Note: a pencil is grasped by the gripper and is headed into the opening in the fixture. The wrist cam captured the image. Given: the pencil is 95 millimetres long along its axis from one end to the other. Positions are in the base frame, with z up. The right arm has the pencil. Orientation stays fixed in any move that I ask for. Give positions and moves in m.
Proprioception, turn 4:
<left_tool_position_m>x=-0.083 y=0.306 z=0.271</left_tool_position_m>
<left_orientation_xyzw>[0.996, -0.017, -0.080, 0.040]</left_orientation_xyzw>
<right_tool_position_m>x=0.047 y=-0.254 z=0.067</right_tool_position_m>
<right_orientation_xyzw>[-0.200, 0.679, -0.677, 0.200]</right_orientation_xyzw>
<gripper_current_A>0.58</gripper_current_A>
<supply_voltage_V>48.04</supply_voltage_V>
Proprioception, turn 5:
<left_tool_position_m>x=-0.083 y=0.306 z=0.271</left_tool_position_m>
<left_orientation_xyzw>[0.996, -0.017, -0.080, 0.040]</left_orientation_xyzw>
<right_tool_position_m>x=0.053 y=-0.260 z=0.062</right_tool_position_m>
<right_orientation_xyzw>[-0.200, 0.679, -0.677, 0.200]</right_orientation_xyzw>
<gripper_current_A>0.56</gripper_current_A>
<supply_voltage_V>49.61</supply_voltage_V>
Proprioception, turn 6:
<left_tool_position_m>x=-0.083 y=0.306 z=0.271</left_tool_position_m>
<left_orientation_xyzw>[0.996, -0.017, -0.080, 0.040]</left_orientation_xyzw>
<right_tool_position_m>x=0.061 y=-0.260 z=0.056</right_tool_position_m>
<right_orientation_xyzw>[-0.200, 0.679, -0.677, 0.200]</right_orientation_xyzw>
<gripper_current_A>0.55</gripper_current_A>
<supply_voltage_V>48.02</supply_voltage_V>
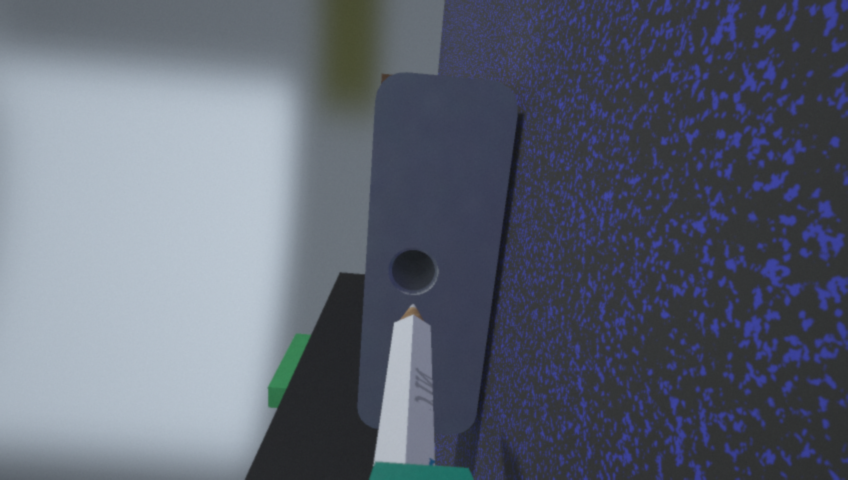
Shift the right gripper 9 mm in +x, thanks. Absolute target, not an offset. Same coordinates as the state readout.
x=0.070 y=-0.260 z=0.056
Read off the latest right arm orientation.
[-0.200, 0.679, -0.677, 0.200]
